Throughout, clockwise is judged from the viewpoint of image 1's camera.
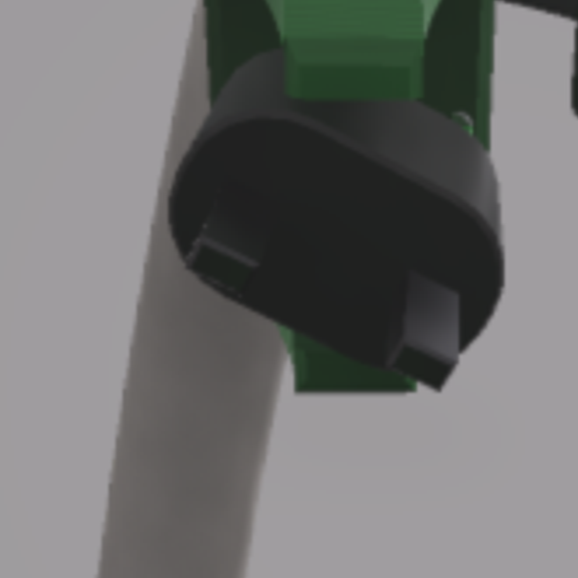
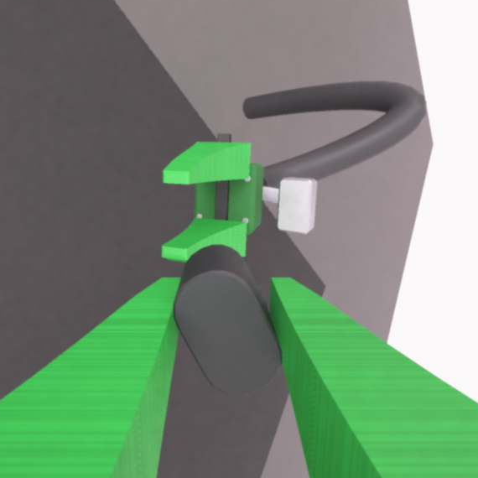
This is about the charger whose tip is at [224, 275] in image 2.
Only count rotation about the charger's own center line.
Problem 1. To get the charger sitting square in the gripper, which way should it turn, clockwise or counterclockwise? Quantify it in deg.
27 degrees counterclockwise
